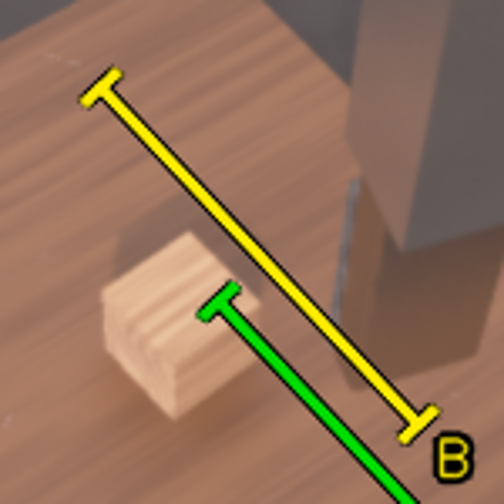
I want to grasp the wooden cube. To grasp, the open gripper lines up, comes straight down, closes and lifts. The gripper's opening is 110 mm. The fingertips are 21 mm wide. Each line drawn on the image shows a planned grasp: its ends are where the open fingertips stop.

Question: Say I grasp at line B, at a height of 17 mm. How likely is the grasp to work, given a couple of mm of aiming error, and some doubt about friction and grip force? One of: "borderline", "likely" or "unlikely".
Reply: unlikely
